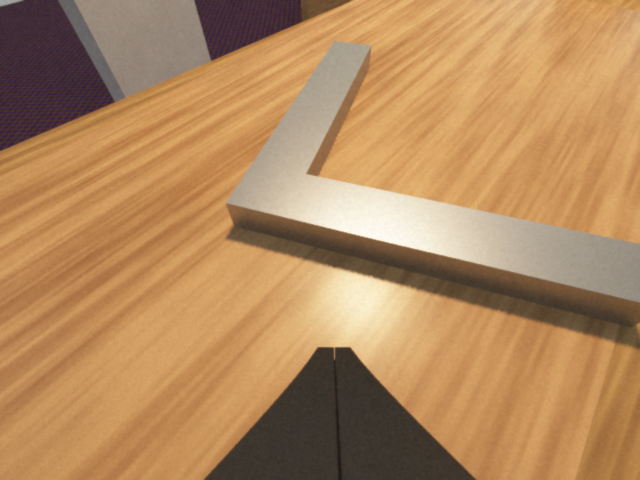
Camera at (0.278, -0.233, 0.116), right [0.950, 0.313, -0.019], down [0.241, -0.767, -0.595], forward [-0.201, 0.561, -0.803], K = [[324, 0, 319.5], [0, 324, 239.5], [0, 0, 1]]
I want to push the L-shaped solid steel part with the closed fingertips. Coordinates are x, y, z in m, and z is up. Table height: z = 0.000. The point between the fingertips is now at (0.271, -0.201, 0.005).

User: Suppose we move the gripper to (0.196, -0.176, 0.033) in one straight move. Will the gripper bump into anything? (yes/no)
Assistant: no
